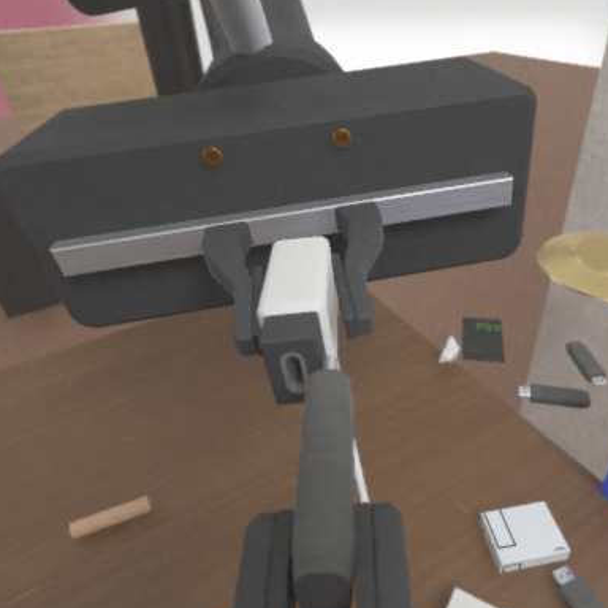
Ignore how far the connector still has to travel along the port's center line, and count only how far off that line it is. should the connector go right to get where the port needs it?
no
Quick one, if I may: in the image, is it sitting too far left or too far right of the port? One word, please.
right
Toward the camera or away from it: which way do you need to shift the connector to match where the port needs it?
Away
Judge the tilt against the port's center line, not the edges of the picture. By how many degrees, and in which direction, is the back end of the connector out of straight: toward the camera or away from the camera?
3°, toward the camera
